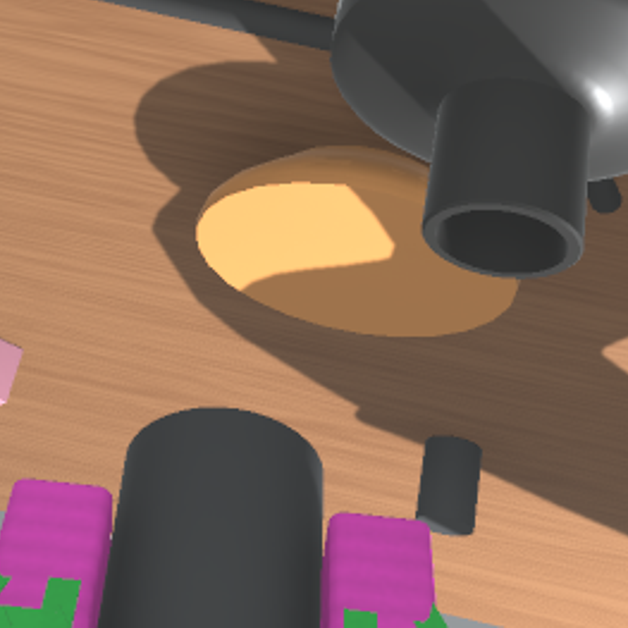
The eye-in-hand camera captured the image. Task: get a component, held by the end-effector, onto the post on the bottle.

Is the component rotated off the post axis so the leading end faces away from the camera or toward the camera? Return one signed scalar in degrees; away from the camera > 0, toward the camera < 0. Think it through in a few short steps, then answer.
If it were straight, the component would be seen about 74° from end-on
It's seen about 55° from end-on
Its rear end leans 74 - 55 = 19° toward the camera, so its leading end points away from the camera
So: 19
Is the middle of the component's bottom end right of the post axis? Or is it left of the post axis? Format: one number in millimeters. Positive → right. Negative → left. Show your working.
Leading end at (224, 467), post at (500, 242)
Gap along the axis ≈ 12.4 mm
Pushed straight on, it lands at (250, 347)
Its miss has a component of 225.9 px left
Scale that way ≈ 11.17 px/mm
Offset = 225.9 / 11.17 = 20.2 mm
So: -20.2
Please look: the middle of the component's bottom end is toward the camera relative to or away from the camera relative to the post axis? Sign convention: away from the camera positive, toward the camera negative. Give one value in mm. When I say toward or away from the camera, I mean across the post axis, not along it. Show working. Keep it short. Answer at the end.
Leading end at (224, 467), post at (500, 242)
Gap along the axis ≈ 12.4 mm
Pushed straight on, it lands at (250, 347)
Its miss has a component of 147.9 px away from the camera
Scale that way ≈ 4.66 px/mm
Offset = 147.9 / 4.66 = 31.7 mm
So: 31.7
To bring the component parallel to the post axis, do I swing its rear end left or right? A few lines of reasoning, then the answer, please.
Leading end at (224, 467)
10 mm back along its center line: (215, 563)
If it were straight, that would be at (201, 575)
The difference has a component of 14.0 px right
At about 11.01 px/mm, that's 14.0 / 11.01 = 1.3 mm
Its rear end leans asin(1.3 / 10) = 7° that way, so its leading end points left
So: left
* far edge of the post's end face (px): (488, 277)
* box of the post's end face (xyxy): [421, 202, 583, 280]
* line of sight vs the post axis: 62°
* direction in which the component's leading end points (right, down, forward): [0.08, -0.60, 0.80]
